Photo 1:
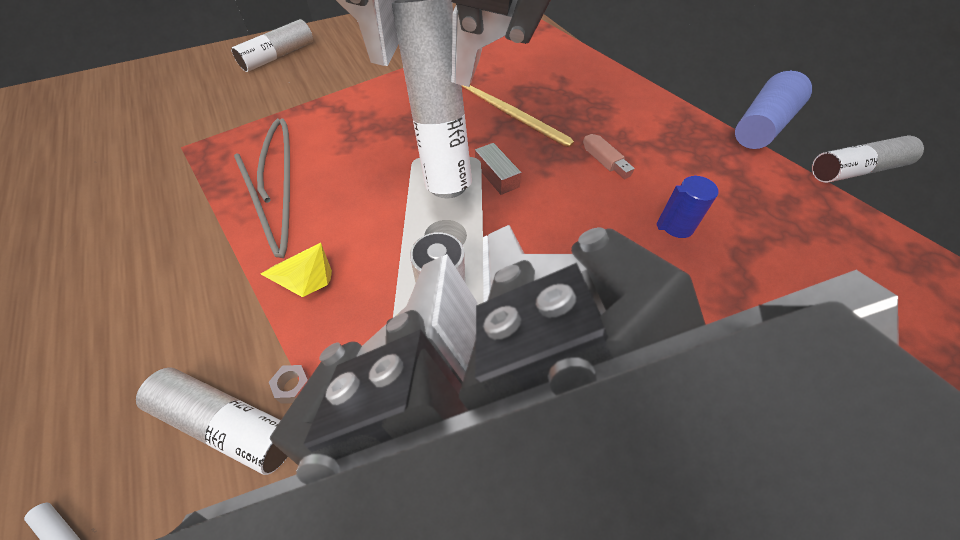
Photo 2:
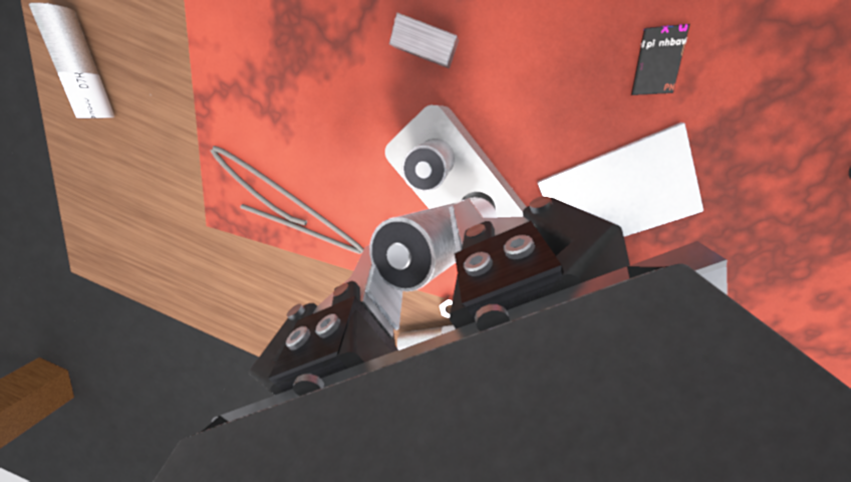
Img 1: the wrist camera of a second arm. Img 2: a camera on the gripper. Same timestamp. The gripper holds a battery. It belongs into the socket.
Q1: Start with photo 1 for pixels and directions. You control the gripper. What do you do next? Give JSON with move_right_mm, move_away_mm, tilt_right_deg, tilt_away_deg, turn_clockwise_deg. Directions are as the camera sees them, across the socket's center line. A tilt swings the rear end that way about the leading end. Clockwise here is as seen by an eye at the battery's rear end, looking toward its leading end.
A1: {"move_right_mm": -3.5, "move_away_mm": -3.1, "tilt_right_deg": 4, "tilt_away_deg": -18, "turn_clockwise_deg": 0}

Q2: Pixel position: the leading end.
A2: (448, 183)

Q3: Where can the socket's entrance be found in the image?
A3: (445, 235)

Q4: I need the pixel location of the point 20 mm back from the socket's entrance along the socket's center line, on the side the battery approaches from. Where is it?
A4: (442, 207)

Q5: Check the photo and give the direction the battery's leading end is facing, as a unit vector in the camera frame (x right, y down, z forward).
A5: [0.09, 0.80, 0.60]

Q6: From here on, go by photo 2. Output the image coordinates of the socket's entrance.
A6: (476, 209)

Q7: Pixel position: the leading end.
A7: (475, 219)

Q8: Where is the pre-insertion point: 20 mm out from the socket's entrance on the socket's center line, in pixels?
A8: (475, 220)

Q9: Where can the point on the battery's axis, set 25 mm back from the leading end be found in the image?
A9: (457, 228)

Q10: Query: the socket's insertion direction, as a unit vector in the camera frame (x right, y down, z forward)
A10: [0.19, -0.39, 0.90]

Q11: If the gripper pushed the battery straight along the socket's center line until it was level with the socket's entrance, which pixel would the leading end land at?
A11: (477, 201)

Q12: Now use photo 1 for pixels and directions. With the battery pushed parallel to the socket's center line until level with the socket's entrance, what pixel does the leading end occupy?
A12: (452, 230)
